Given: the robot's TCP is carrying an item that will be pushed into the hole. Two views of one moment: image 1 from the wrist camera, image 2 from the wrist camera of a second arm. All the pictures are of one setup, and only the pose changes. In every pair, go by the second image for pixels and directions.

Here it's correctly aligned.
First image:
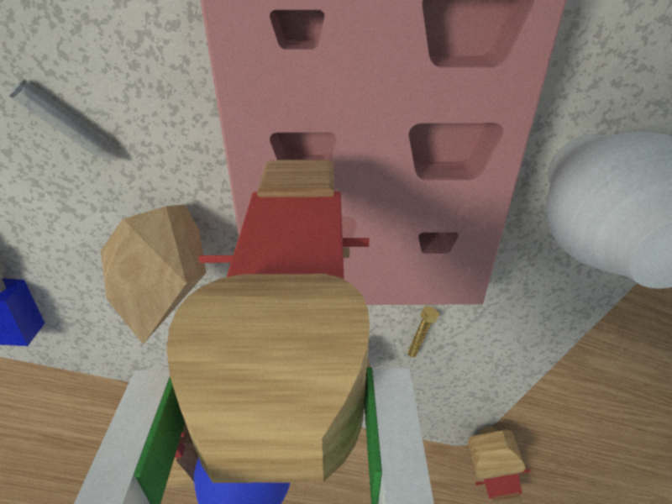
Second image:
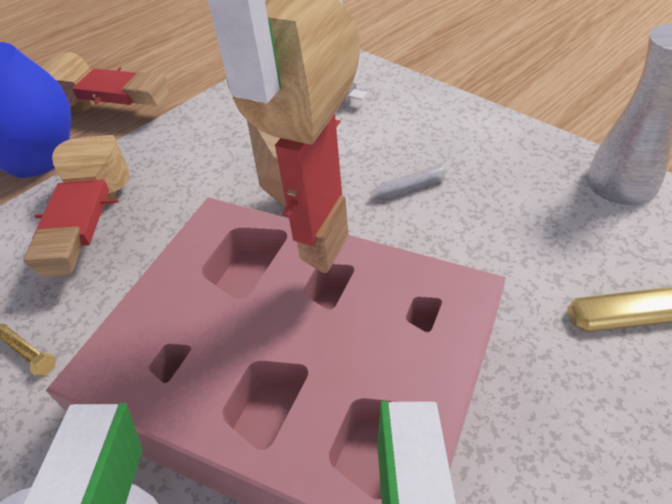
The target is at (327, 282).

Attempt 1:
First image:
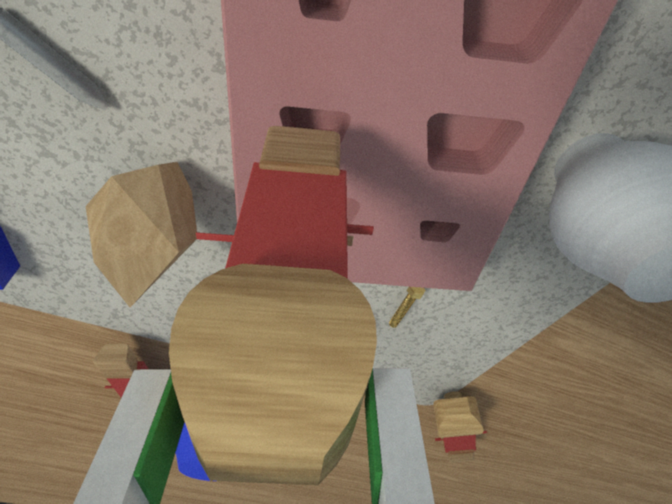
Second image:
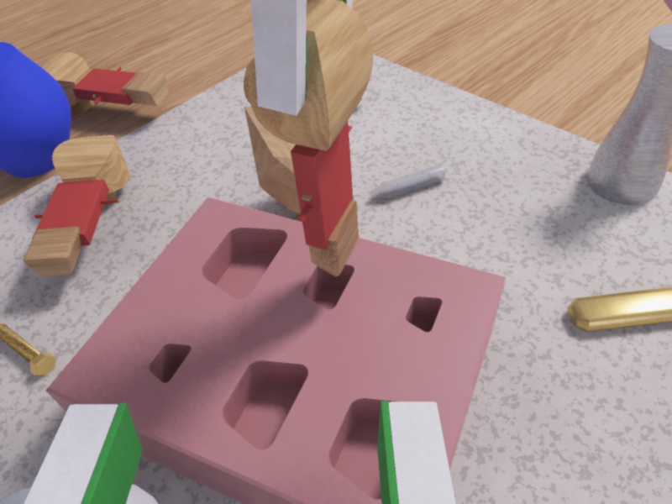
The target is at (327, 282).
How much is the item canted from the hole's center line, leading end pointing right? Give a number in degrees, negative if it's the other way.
0
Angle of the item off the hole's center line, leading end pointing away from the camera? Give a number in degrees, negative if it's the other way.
0
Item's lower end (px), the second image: (333, 253)

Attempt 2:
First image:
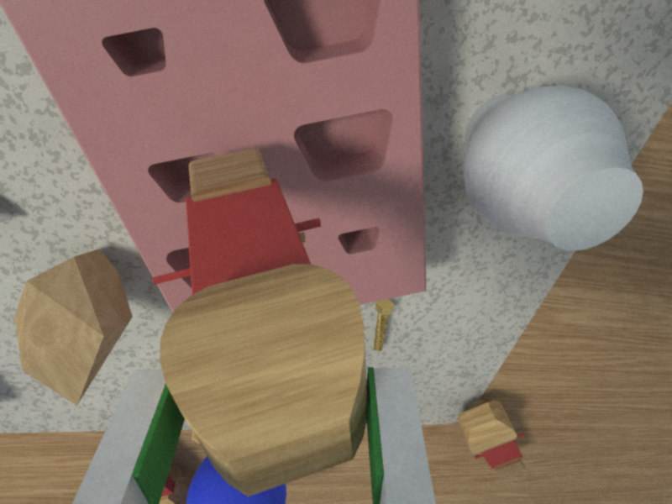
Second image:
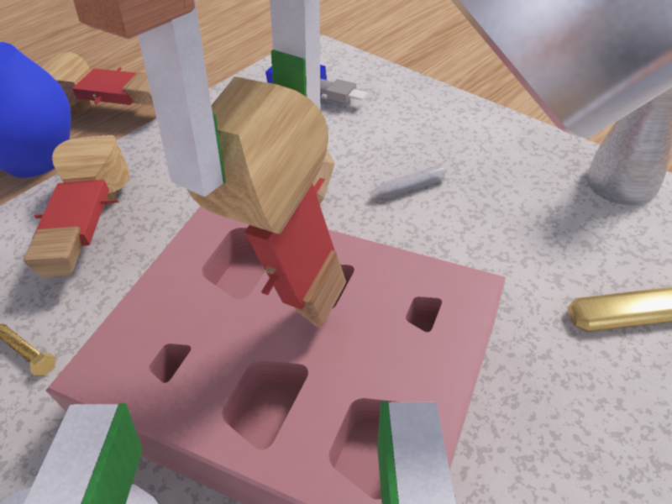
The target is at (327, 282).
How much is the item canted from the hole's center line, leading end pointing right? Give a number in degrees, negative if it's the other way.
+7
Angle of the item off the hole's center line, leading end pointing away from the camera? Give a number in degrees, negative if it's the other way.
+6
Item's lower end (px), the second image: (319, 299)

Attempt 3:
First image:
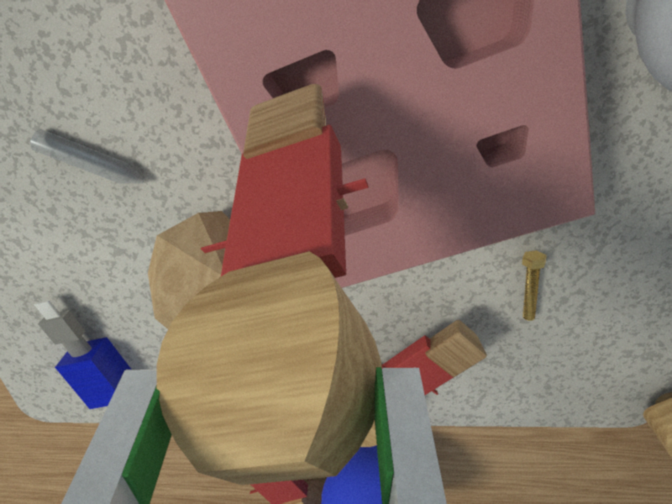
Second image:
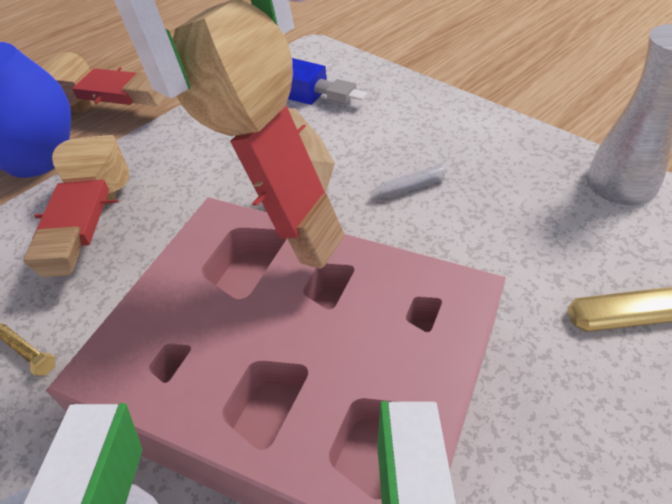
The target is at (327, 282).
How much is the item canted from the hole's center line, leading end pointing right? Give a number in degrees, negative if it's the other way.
+15
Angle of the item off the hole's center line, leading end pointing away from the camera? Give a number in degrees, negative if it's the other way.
-16
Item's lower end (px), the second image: (320, 251)

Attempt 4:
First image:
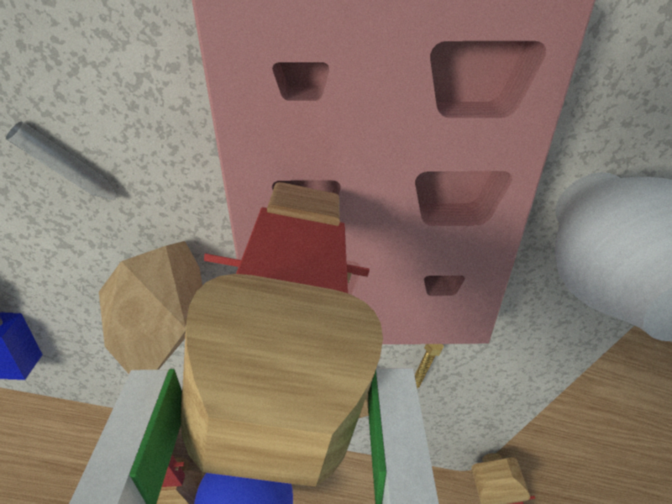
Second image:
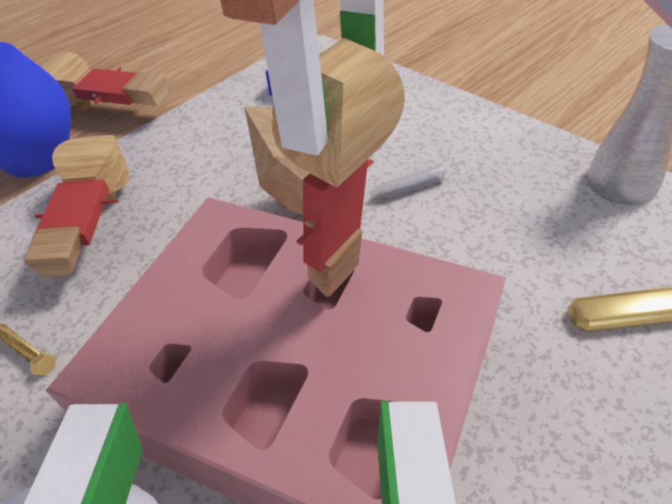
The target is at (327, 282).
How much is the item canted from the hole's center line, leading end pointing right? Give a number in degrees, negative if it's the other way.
-6
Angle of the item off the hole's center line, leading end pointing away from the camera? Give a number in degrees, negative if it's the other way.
+3
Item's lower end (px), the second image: (330, 272)

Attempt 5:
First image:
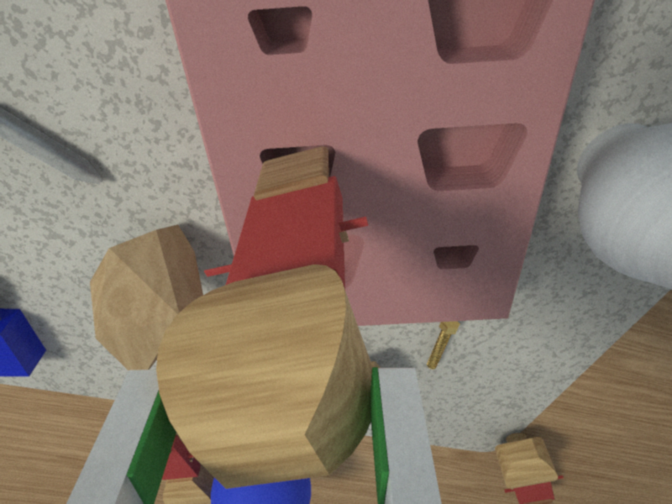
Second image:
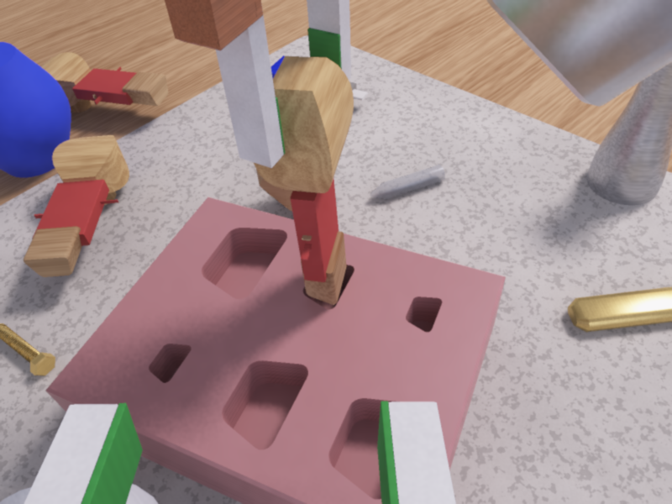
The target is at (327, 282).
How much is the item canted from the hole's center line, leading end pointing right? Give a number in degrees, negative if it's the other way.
0
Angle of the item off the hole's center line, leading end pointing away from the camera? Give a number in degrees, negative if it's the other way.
0
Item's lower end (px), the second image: (325, 282)
